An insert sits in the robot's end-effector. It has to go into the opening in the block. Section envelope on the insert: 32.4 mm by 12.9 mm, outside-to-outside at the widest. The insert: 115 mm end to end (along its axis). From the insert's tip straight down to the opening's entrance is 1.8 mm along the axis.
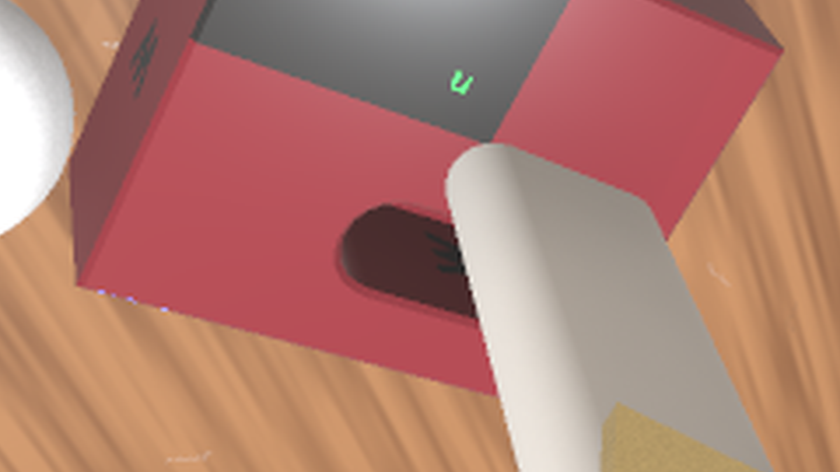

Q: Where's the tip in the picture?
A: (552, 207)
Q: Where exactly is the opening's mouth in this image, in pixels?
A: (455, 270)
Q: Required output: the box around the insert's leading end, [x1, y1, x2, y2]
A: [446, 143, 653, 268]
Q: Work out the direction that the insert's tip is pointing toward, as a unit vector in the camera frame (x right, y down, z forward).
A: [-0.23, -0.52, 0.82]
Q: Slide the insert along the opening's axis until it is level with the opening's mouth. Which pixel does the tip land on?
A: (549, 201)
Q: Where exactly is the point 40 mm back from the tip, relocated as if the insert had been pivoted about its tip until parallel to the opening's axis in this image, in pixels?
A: (633, 376)
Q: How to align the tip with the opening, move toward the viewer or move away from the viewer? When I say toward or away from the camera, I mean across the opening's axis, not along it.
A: away
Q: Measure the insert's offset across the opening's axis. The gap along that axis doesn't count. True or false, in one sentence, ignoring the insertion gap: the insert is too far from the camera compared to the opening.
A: False, it is not too far from the camera.
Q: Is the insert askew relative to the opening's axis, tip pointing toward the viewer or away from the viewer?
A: away
